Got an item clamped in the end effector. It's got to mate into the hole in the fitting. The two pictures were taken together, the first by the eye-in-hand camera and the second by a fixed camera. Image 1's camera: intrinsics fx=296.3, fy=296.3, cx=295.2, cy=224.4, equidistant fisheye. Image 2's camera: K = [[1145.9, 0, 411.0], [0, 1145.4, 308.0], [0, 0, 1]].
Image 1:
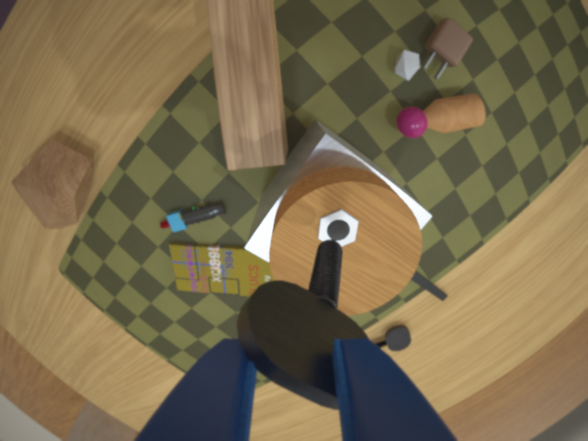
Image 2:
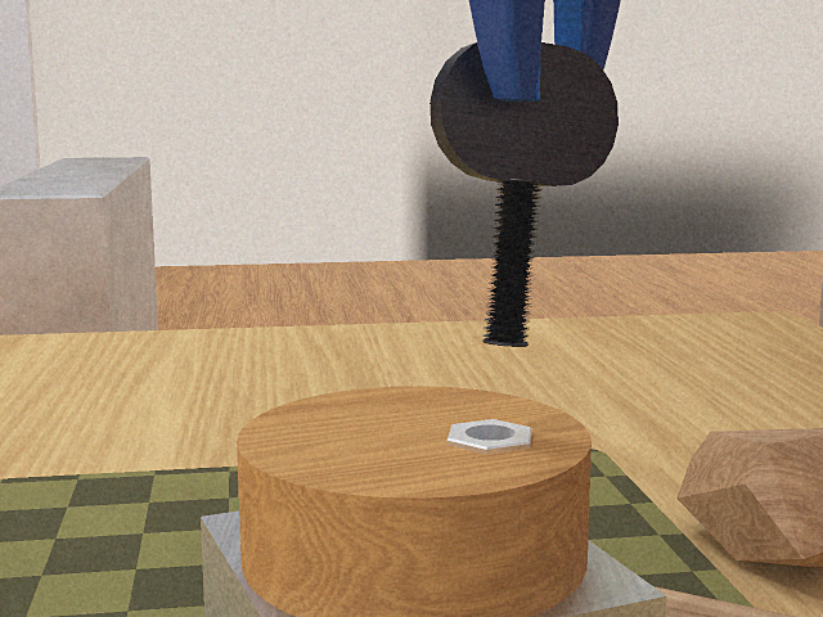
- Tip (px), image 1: (330, 250)
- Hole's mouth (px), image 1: (338, 230)
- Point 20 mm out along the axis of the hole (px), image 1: (345, 253)
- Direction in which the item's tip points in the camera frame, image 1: [0.18, -0.43, 0.89]
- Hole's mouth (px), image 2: (490, 432)
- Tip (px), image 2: (505, 344)
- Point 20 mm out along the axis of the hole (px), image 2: (491, 339)
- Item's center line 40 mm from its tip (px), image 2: (522, 152)
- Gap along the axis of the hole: 17.7 mm
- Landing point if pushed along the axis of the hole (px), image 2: (503, 425)
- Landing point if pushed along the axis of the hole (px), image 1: (325, 229)

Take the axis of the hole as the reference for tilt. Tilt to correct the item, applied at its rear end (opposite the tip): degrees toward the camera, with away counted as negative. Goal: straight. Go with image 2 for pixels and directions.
9°

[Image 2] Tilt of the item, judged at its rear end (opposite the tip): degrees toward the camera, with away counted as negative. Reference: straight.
-9°

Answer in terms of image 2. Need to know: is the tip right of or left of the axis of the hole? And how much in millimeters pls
Right, 2.9 mm

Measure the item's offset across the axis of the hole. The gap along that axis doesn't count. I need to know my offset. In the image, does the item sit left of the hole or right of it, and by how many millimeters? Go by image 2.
Right of it, 2.9 mm

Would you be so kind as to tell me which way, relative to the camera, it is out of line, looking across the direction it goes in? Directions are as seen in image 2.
Away from the camera

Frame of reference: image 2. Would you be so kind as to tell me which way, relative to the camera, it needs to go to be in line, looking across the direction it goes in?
Toward the camera

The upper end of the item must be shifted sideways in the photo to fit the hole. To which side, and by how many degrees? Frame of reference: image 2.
Left, 4°

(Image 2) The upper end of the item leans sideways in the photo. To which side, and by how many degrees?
Right, 4°
